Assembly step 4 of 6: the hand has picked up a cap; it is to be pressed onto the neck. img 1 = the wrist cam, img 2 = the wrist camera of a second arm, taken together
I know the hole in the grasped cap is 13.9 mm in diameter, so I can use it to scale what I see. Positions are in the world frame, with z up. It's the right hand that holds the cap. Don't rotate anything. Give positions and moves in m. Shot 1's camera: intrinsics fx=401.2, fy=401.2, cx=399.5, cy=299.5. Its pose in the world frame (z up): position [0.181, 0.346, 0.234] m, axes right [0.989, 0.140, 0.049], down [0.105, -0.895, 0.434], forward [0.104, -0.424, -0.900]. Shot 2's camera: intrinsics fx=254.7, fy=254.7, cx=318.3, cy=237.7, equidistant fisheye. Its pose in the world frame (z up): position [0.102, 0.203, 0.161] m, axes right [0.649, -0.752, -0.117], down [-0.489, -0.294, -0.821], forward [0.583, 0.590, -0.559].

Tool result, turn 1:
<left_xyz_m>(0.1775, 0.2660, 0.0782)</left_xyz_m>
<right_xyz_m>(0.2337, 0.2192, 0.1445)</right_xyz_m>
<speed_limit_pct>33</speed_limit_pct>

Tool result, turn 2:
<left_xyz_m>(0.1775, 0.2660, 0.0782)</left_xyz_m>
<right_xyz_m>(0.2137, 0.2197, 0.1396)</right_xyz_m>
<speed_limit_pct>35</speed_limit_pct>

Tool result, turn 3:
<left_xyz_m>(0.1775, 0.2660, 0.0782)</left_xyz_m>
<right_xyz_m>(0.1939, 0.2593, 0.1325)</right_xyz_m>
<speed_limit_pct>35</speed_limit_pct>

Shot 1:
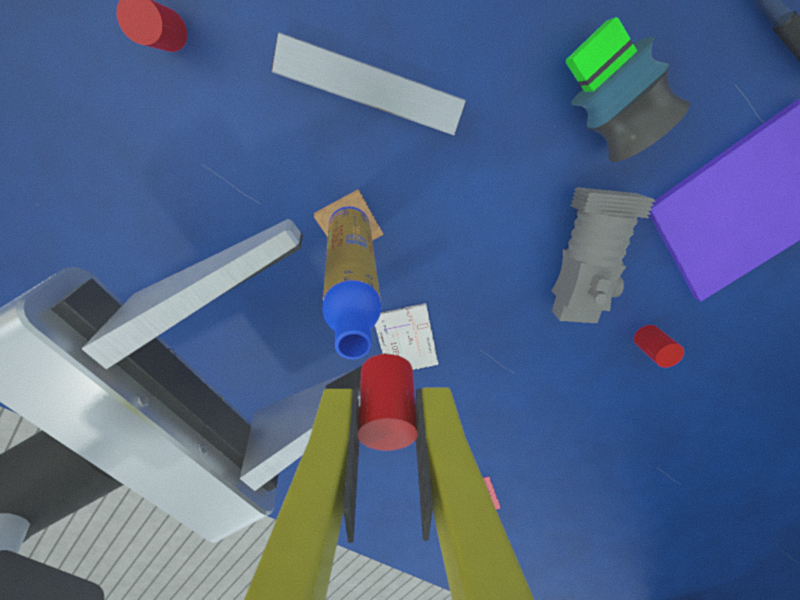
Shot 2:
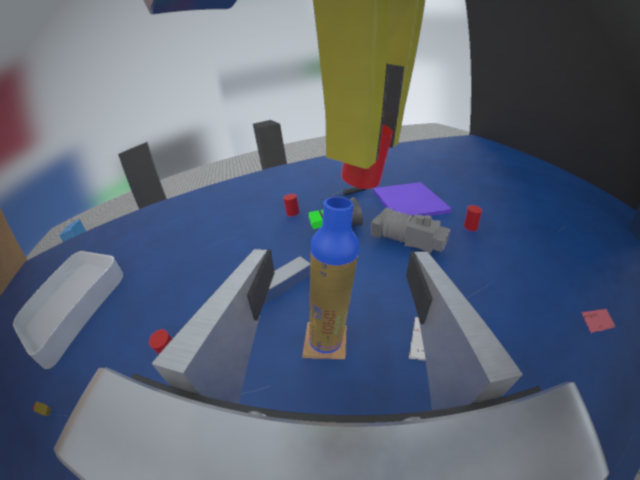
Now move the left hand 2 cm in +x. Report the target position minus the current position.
(0.0200, 0.0000, 0.0000)
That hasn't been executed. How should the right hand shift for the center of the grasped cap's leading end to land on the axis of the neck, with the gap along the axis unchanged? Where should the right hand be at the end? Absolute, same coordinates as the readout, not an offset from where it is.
(0.1821, 0.2620, 0.1339)
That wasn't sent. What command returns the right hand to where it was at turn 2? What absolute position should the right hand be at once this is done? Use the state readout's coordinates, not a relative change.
(0.2137, 0.2197, 0.1396)
